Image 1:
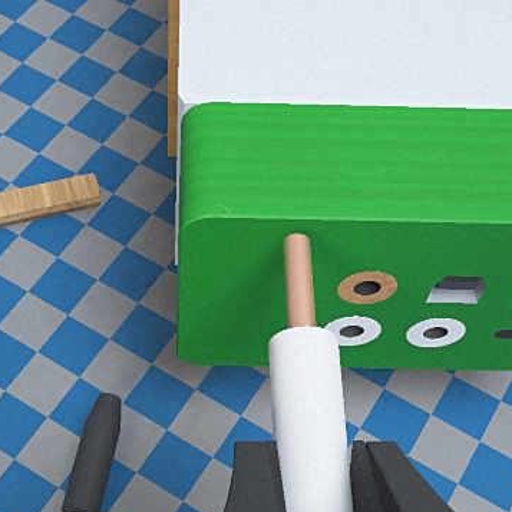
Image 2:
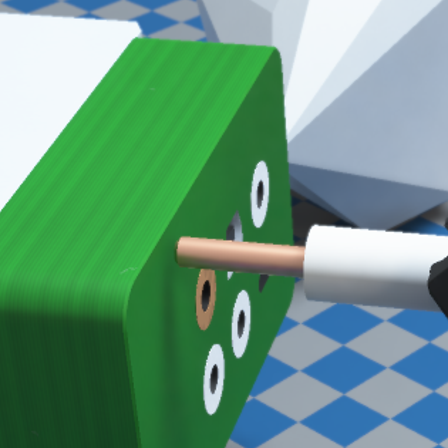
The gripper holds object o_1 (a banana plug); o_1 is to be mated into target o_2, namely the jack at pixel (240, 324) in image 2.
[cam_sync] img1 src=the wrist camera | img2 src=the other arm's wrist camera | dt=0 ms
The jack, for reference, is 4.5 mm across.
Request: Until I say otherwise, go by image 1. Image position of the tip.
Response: [296, 238]
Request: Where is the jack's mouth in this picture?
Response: [435, 332]
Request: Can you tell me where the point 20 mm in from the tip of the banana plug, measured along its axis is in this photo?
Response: [303, 356]
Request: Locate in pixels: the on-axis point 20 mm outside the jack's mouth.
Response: [450, 435]
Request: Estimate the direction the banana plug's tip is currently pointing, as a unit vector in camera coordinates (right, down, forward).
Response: [0.00, -0.87, 0.49]
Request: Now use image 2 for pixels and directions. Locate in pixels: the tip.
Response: [177, 251]
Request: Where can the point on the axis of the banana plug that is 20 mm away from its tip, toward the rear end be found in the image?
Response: [327, 264]
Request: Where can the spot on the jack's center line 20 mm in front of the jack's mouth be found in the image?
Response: [369, 335]
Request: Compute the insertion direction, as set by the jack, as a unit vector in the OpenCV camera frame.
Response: [-0.99, -0.09, 0.14]
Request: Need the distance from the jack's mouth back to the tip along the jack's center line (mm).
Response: 1.4
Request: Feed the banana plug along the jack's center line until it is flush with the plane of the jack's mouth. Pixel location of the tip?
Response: [166, 250]
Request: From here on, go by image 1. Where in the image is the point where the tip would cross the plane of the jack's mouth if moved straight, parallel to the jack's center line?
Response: [295, 230]
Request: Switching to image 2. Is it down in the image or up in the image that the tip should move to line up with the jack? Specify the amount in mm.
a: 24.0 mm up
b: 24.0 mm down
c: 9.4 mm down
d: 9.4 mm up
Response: c
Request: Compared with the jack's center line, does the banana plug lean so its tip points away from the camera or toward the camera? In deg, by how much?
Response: 0.5 degrees toward
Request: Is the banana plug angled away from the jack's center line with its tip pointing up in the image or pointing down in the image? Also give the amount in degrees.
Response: 0.2 degrees up
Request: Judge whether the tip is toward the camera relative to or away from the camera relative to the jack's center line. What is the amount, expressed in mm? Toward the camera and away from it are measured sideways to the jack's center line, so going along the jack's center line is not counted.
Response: 40.4 mm toward
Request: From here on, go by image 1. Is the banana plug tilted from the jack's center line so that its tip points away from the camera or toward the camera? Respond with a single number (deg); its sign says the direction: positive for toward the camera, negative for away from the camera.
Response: +0.5
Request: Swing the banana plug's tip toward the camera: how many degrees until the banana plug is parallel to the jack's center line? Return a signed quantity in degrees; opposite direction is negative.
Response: -0.5
